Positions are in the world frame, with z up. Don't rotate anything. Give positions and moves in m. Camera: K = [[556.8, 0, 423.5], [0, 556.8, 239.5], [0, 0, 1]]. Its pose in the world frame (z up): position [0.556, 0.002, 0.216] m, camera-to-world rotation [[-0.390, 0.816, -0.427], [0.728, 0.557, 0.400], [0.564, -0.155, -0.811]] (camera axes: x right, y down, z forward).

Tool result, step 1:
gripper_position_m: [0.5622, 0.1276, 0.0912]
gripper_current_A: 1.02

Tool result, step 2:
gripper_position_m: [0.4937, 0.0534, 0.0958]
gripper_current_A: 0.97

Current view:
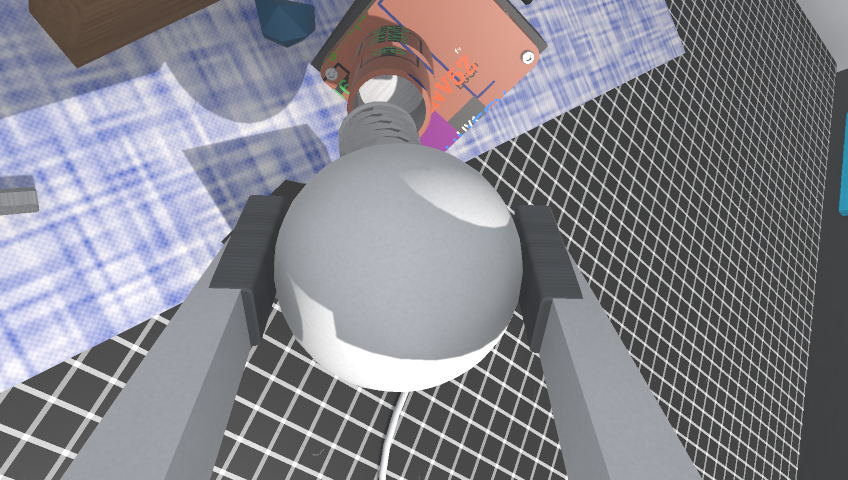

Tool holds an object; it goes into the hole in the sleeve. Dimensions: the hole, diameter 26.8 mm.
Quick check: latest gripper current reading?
0.97 A
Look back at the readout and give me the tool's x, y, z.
[0.4937, 0.0534, 0.0958]
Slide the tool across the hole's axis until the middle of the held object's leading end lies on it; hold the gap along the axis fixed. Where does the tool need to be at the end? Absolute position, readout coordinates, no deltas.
[0.4940, 0.0572, 0.0953]
